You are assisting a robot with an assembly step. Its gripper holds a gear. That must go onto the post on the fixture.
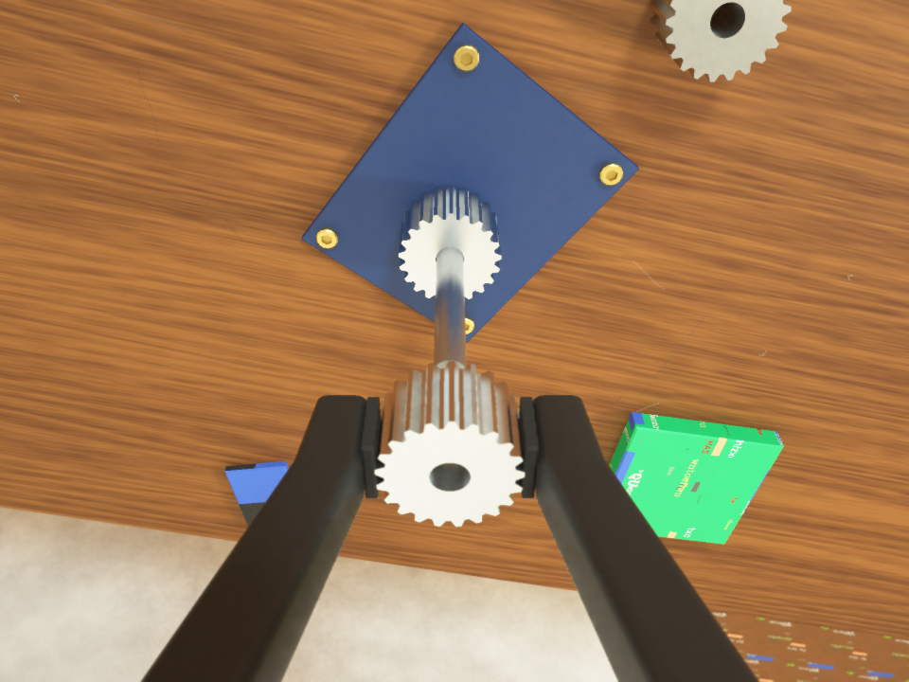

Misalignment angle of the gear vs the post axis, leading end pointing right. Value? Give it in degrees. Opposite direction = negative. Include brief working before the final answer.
Leading end at (449, 414)
10 mm back along its center line: (449, 450)
If it were straight, that would be at (449, 450)
The difference has a component of 0.0 px left
At about 5.27 px/mm, that's 0.0 / 5.27 = 0.0 mm
Its rear end leans asin(0.0 / 10) = 0° that way
Answer: 0

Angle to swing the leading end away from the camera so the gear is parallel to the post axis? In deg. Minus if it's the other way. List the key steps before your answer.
Leading end at (449, 414)
10 mm back along its center line: (449, 450)
If it were straight, that would be at (449, 450)
The difference has a component of 0.0 px closer to the camera
At about 3.77 px/mm, that's 0.0 / 3.77 = 0.0 mm
Its rear end leans asin(0.0 / 10) = 0° that way
Answer: 0

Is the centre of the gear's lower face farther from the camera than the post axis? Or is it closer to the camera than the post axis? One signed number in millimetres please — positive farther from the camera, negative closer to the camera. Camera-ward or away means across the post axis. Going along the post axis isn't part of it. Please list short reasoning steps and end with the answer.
Leading end at (449, 414), post at (449, 373)
Gap along the axis ≈ 14.4 mm
Pushed straight on, it lands at (449, 369)
Its miss has a component of 4.0 px closer to the camera
Scale that way ≈ 3.6 px/mm
Offset = 4.0 / 3.6 = 1.1 mm
Answer: -1.1
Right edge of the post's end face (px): (466, 373)
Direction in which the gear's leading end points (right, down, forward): [0.00, -0.59, 0.80]
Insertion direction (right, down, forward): [0.00, -0.59, 0.80]
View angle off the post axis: 39°
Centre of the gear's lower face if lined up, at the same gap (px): (449, 418)
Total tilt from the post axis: 0°
